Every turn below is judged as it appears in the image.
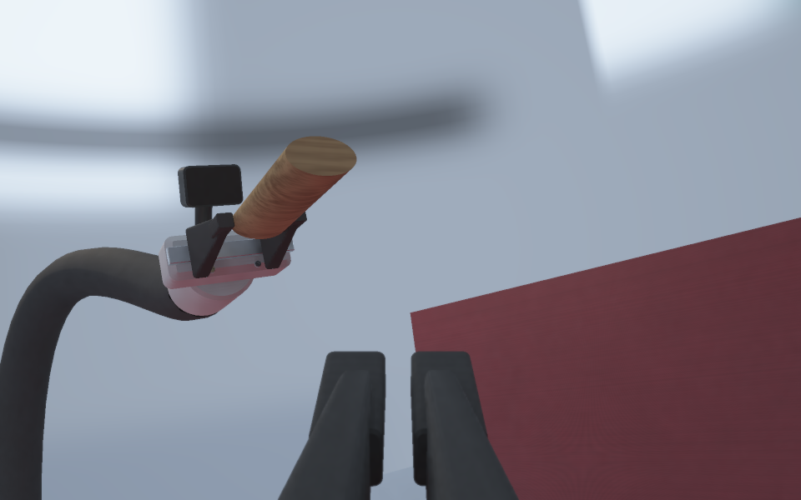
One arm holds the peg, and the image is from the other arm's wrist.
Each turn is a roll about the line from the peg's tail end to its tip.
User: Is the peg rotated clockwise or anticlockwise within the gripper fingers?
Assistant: clockwise
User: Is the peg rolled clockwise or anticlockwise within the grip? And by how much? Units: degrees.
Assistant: clockwise, 4.7°
